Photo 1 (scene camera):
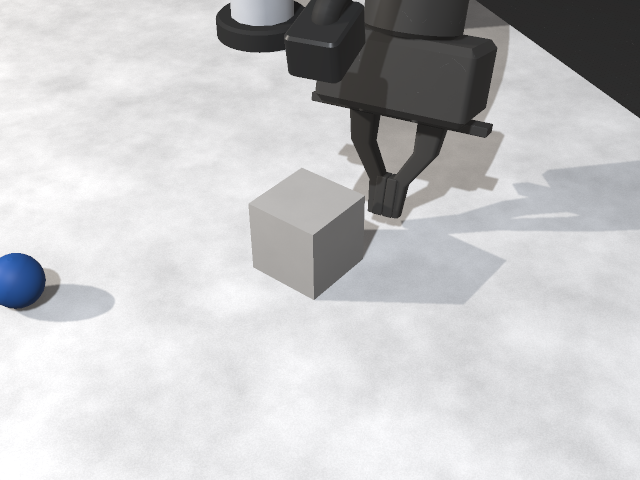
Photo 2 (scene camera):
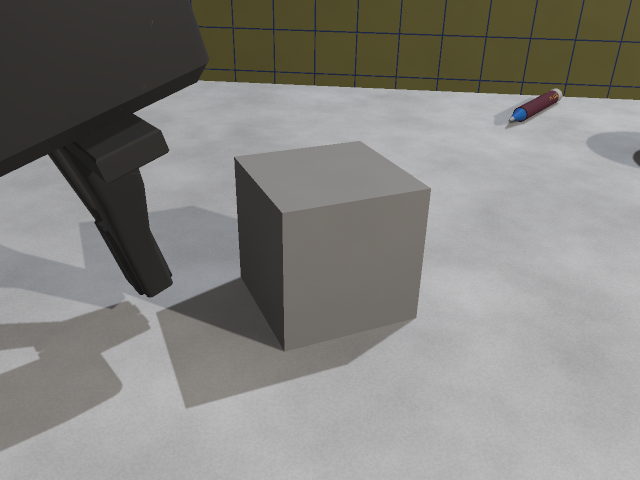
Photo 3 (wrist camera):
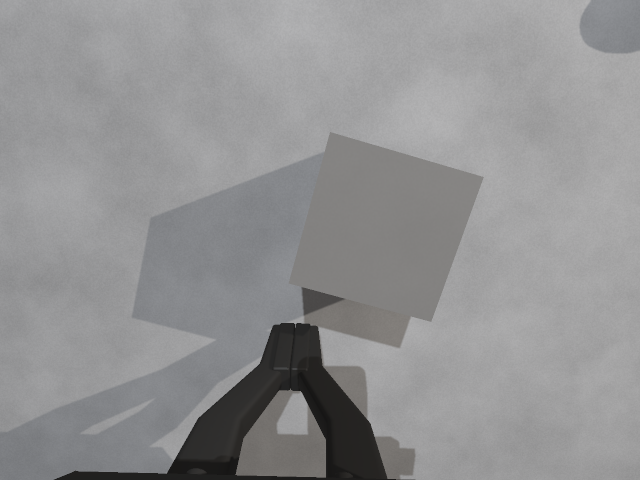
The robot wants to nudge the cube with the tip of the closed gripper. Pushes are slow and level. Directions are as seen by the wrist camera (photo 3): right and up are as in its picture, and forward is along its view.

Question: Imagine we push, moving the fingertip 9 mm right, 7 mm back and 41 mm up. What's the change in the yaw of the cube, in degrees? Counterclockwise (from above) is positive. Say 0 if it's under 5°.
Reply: -15
